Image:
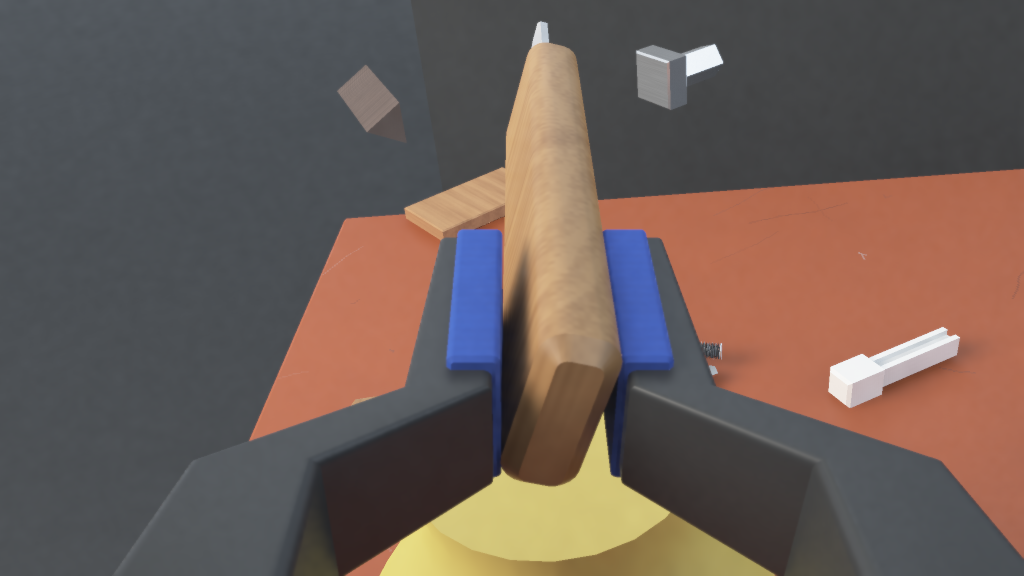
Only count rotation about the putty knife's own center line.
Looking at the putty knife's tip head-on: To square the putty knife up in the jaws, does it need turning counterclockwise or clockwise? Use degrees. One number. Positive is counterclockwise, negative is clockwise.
-14

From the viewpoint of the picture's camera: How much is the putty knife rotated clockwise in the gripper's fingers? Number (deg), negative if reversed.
14

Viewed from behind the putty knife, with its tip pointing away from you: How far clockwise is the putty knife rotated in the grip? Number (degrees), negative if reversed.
14

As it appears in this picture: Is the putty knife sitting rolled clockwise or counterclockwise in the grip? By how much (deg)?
14 degrees clockwise
